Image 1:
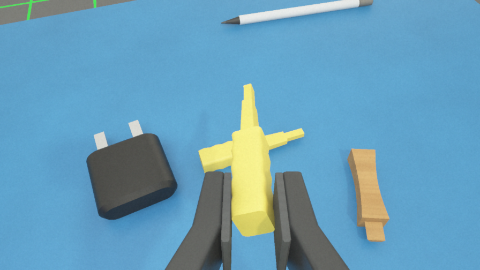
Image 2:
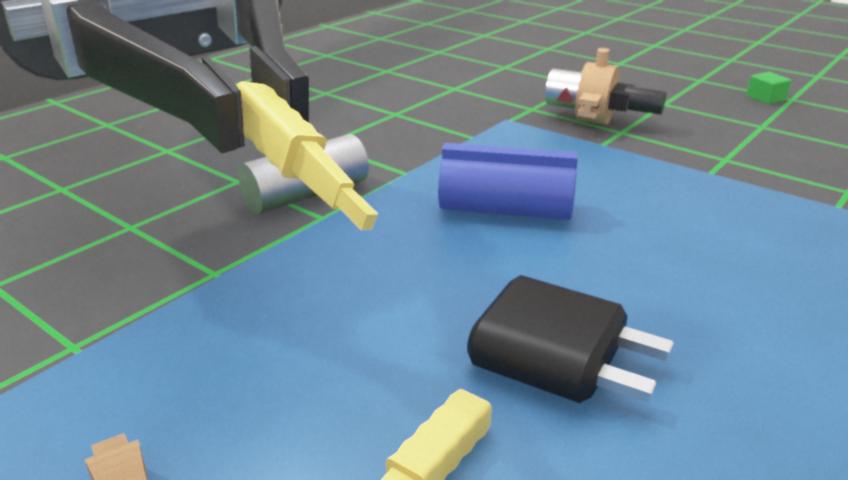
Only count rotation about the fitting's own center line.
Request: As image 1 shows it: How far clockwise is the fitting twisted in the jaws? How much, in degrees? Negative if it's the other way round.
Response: -20
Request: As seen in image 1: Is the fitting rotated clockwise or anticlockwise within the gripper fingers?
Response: anticlockwise
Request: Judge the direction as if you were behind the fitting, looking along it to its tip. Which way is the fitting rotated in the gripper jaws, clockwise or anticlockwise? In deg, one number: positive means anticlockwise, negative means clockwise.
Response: 20
